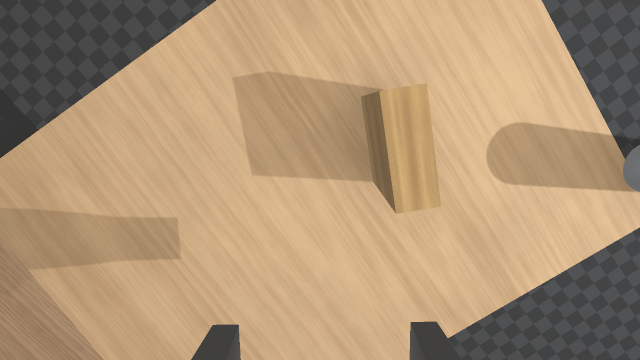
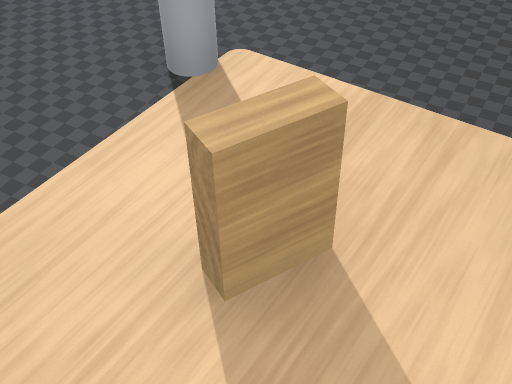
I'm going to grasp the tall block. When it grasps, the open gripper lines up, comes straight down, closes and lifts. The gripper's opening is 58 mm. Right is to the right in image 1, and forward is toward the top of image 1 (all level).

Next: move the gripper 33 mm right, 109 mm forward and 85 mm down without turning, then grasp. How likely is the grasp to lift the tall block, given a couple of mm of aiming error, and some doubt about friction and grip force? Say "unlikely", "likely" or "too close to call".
unlikely
